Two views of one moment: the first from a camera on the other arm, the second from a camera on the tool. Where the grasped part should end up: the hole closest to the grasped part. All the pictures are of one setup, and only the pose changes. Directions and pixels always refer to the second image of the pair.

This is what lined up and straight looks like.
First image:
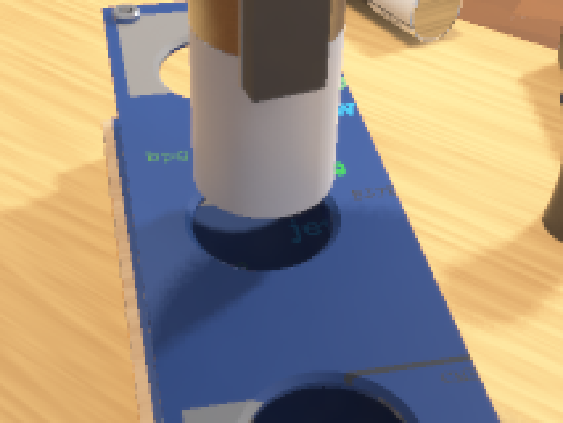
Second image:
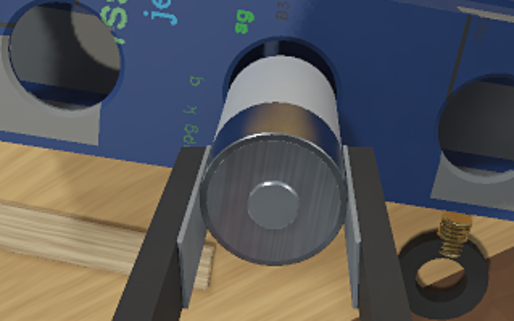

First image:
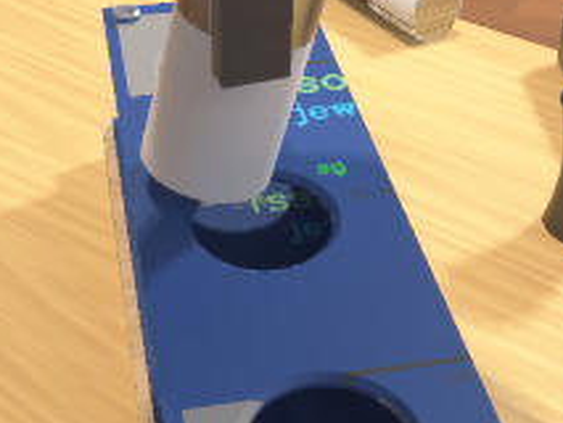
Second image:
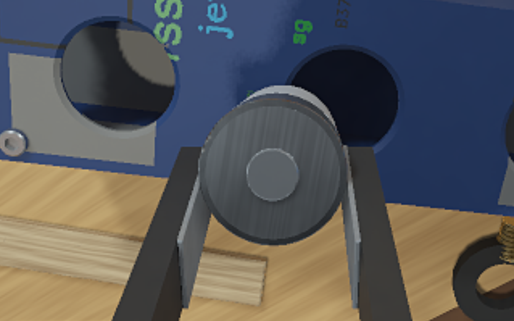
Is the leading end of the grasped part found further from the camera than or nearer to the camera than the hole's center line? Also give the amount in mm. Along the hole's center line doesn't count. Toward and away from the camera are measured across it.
further, 6.7 mm
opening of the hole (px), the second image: (342, 106)

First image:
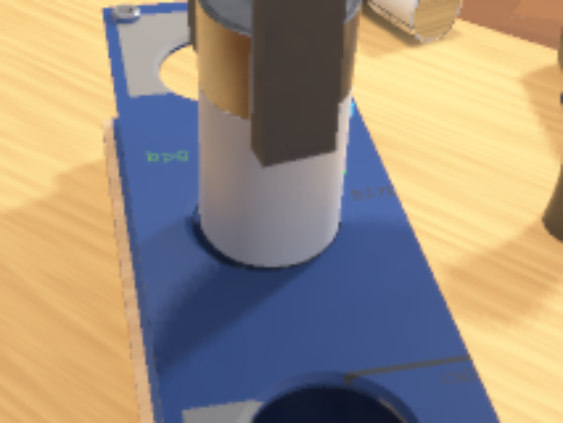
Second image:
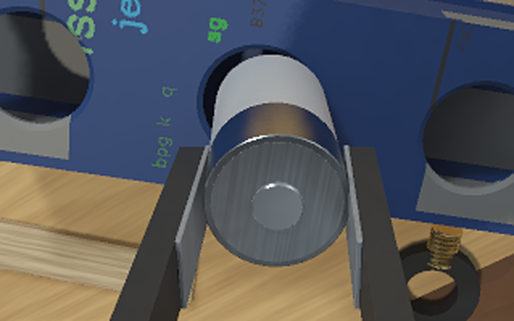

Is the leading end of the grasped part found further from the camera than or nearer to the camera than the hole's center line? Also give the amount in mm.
nearer, 0.7 mm
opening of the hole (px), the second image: (259, 106)

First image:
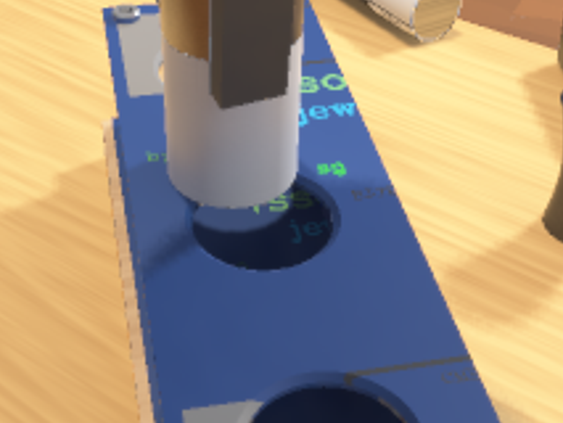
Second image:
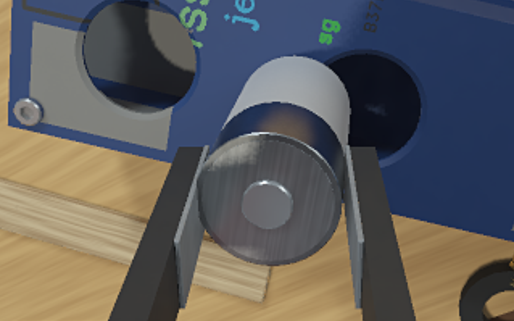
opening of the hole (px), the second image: (363, 111)
